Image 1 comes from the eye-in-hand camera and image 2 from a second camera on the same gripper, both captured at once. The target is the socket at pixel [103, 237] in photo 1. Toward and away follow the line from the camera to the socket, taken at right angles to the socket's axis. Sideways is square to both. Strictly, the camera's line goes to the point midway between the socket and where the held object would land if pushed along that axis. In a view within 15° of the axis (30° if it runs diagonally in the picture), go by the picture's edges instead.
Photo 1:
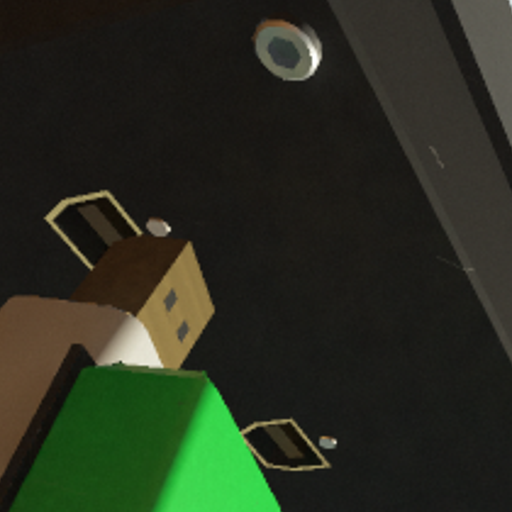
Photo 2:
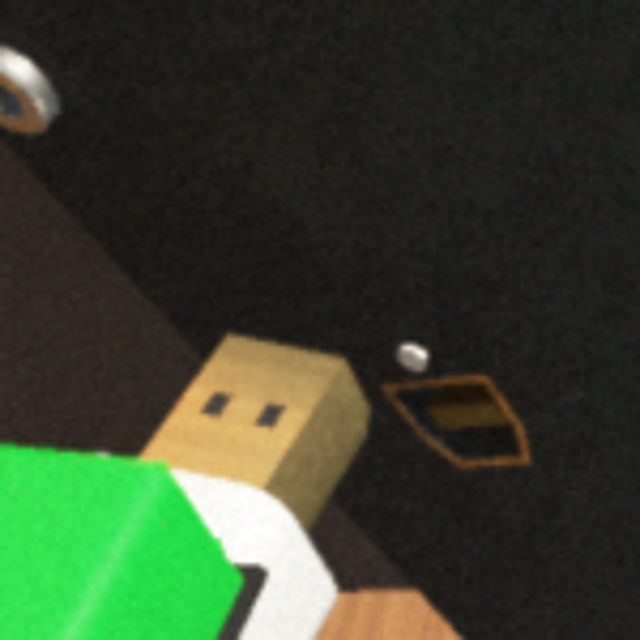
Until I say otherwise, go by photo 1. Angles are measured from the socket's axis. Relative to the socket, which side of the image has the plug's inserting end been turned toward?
Right

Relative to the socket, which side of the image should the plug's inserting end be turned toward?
Left

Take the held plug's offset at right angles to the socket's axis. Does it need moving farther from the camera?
Yes.

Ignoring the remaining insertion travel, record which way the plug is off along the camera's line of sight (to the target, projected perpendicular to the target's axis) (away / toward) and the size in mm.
Toward, 10 mm

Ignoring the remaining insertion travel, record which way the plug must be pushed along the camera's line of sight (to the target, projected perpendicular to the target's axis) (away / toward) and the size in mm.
Away, 10 mm

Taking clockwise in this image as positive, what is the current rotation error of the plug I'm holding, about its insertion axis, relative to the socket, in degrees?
+19°

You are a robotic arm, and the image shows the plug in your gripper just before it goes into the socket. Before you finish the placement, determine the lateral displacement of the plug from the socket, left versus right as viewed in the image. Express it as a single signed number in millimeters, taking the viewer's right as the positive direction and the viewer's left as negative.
+6 mm

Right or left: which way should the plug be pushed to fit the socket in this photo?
It should be pushed to the left.
